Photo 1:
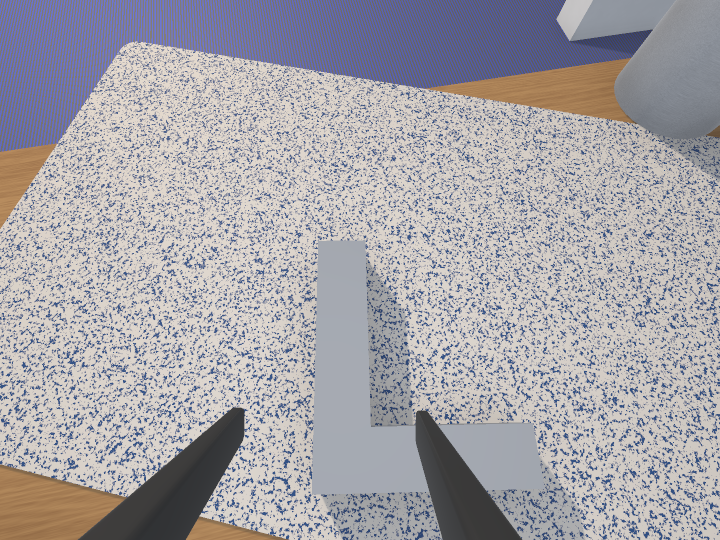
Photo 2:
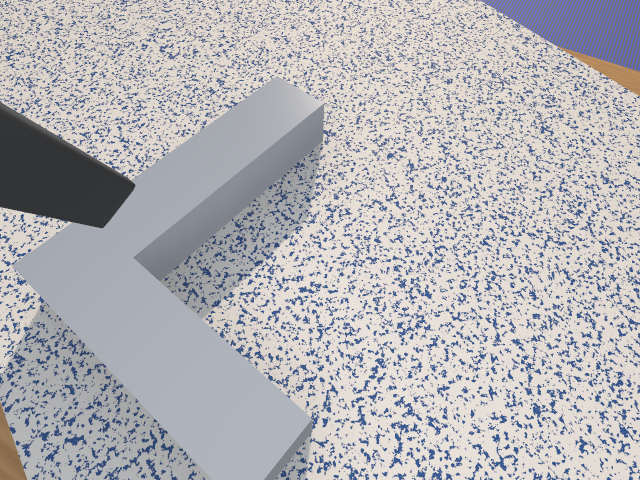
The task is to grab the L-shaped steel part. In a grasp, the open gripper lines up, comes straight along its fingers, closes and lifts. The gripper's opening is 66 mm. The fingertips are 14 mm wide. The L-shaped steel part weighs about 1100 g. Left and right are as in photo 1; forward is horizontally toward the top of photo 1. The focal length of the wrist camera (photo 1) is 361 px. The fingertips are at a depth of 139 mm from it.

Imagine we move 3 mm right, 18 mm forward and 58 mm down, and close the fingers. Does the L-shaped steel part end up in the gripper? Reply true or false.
true

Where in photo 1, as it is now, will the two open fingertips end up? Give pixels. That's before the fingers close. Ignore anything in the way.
(284, 385) and (403, 387)
